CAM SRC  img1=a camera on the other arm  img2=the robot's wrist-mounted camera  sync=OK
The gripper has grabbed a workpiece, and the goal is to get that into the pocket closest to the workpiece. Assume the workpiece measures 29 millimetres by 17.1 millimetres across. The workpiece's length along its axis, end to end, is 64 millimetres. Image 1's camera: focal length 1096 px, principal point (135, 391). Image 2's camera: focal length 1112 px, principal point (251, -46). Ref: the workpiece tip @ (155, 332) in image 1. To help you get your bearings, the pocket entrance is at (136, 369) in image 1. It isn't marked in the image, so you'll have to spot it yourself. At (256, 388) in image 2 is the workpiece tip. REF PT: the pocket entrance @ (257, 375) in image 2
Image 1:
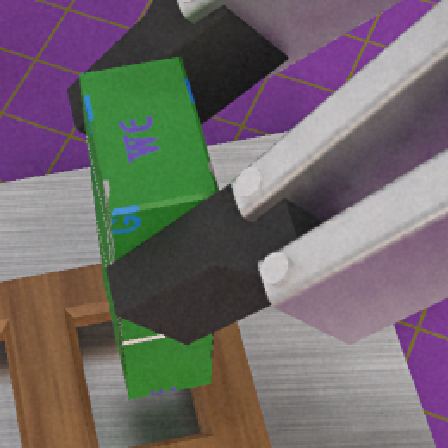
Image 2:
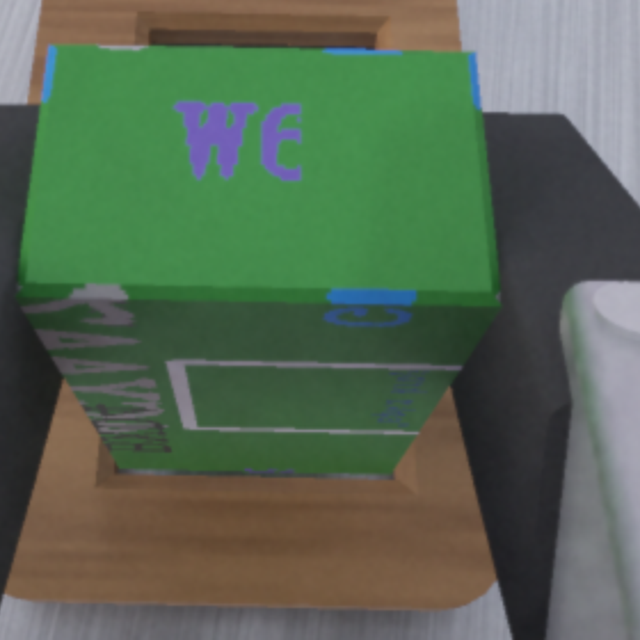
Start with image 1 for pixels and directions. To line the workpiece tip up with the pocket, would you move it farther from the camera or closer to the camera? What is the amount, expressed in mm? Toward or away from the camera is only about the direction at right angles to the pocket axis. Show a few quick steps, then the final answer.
Image 1: tip at (155, 332), pocket at (136, 369)
Image 2: tip at (256, 388), pocket at (257, 375)
Let g be the gap along the axis, d the offset away from image 1's camera, and s the offset to the right in image 1
s ≈ 4.7 mm
In image 1 it looks 7.4 mm out along the axis: 0.47 g + 0.88 d - 0.02 s = 7.4
In image 2 it looks -0.1 mm across the axis (right is positive): 0.99 d - 0.14 s = -0.1
Solving: g = 14.9 mm, d = 0.6 mm
So: closer, 0.6 mm
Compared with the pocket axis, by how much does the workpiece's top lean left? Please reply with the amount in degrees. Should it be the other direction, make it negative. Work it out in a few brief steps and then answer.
Tip at (155, 332)
50 mm back along its center line: (149, 186)
If it were straight, that would be at (149, 186)
The difference has a component of 0.0 px left
At about 5.9 px/mm, that's 0.0 / 5.9 = 0.0 mm
Its top leans asin(0.0 / 50) = 0° that way
So: 0
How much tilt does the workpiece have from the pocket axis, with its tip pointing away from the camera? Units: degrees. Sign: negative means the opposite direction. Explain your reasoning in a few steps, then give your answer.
Tip at (155, 332)
50 mm back along its center line: (149, 186)
If it were straight, that would be at (149, 186)
The difference has a component of 0.0 px farther from the camera
At about 4.78 px/mm, that's 0.0 / 4.78 = 0.0 mm
Its top leans asin(0.0 / 50) = 0° that way
So: 0
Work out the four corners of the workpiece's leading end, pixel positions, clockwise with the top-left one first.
(107, 285), (178, 271), (207, 383), (131, 397)
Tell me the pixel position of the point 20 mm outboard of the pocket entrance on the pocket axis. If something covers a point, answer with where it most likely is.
(132, 324)
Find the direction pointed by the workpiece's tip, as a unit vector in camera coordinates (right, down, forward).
[0.04, 0.45, 0.89]
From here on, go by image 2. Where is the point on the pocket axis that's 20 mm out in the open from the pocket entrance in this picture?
(258, 333)
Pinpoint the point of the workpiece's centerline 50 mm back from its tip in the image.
(258, 238)
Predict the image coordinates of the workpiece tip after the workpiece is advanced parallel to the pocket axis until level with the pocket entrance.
(256, 416)
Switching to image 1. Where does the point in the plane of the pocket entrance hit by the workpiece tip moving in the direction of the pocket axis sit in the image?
(157, 366)
